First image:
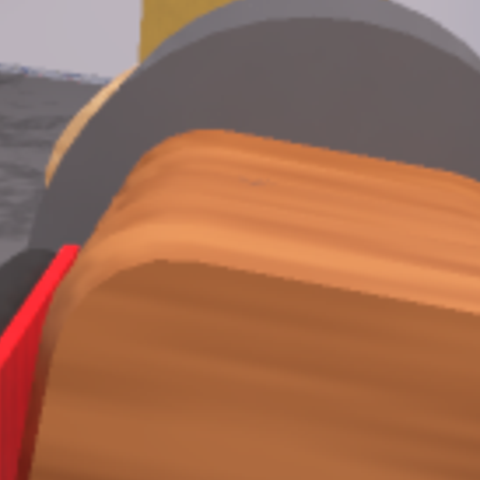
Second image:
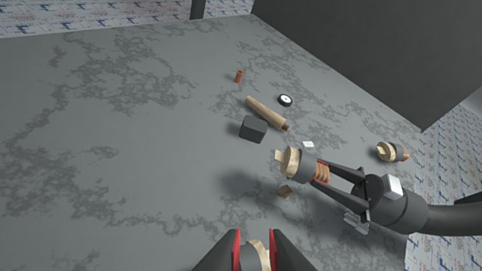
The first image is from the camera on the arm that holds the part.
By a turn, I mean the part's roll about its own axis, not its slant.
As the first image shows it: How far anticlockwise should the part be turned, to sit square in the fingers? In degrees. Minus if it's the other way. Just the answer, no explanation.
+10

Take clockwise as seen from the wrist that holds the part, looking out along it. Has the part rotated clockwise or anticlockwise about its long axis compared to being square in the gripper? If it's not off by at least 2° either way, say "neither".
Clockwise

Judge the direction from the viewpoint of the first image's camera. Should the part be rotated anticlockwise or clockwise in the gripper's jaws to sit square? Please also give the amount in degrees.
10° anticlockwise

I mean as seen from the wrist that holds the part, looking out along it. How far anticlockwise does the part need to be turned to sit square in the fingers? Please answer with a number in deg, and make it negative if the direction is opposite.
+10
